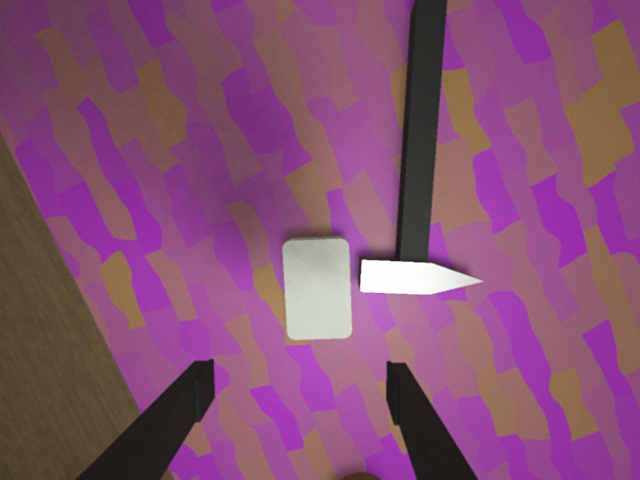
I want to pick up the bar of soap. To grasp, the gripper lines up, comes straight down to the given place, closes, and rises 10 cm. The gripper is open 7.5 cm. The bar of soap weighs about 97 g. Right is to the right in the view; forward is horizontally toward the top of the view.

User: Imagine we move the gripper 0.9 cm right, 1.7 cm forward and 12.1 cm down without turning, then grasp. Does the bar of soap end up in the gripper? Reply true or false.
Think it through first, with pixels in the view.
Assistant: Open fingertips: (279, 278) and (369, 279)
Their height above the table: 2.9 cm
Way in: clear.
Between the pads: nothing. They close 0.4 cm short of it.
Answer: false

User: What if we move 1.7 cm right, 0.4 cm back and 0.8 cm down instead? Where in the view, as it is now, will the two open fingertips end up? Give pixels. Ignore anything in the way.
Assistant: (257, 377) and (419, 379)
